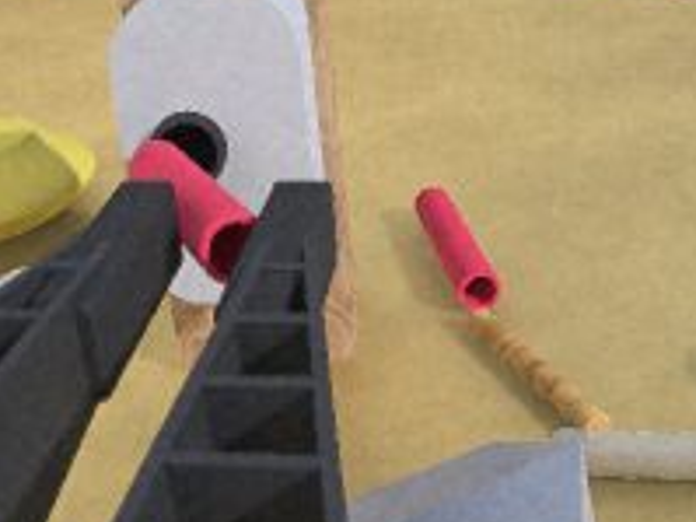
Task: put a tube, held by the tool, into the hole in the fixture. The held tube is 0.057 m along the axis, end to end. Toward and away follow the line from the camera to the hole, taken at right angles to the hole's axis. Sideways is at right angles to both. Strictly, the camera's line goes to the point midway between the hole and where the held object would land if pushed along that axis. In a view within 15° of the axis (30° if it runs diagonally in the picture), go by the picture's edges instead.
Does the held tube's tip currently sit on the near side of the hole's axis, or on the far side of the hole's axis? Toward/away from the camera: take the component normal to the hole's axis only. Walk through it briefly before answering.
Leading end at [156, 168], hole at [186, 154]
Gap along the axis ≈ 3.4 mm
Pushed straight in, it lands at [159, 161]
Its miss has a component of 18.0 px to the far side
Scale that way ≈ 5.3 px/mm
Offset = 18.0 / 5.3 = 3.4 mm
Answer: Far side
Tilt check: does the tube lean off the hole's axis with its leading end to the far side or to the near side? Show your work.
Leading end at [156, 168]
50 mm back along its center line: [224, 237]
If it were straight, that would be at [100, 295]
The difference has a component of 90.4 px to the near side
At about 6.63 px/mm, that's 90.4 / 6.63 = 13.6 mm
Its tail end leans asin(13.6 / 50) = 16° that way, so its leading end points to the far side
Answer: Far side
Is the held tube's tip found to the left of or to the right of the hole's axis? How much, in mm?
Left, 3.9 mm
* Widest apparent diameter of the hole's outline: 61 px
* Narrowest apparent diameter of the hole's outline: 58 px
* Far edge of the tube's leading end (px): [147, 195]
